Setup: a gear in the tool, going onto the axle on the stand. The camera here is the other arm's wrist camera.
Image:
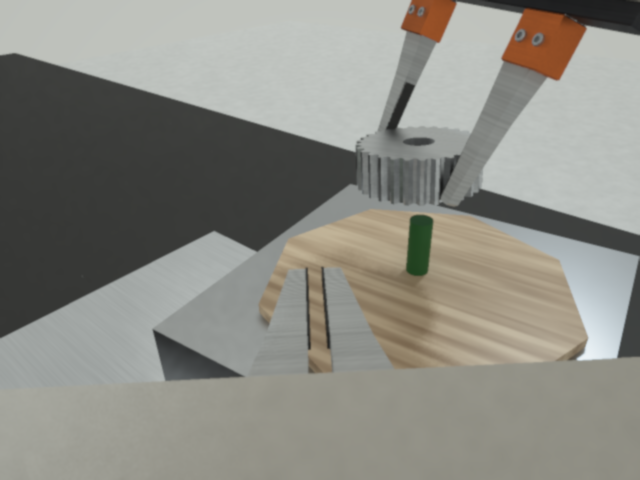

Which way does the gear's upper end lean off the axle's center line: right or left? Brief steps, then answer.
Leading end at [418, 182]
10 mm back along its center line: [418, 159]
If it were straight, that would be at [420, 160]
The difference has a component of 1.6 px left
At about 2.48 px/mm, that's 1.6 / 2.48 = 0.6 mm
Its upper end leans asin(0.6 / 10) = 3° that way, so its leading end points right
Answer: left

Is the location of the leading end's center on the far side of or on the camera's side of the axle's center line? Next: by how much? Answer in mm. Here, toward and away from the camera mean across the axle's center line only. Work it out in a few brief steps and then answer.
Leading end at [418, 182], axle at [421, 220]
Gap along the axis ≈ 15.9 mm
Pushed straight on, it lands at [415, 216]
Its miss has a component of 3.4 px away from the camera
Scale that way ≈ 1.11 px/mm
Offset = 3.4 / 1.11 = 3.1 mm
Answer: far side, 3.1 mm

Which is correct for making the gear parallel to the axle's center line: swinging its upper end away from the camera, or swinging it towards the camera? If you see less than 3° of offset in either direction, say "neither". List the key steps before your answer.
If it were straight, the gear would be seen about 65° from end-on
It's seen about 70° from end-on
Its upper end leans 70 - 65 = 5° away from the camera, so its leading end points towards the camera
Answer: towards
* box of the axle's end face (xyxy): [409, 214, 433, 225]
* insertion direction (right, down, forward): [0.02, 0.85, 0.52]
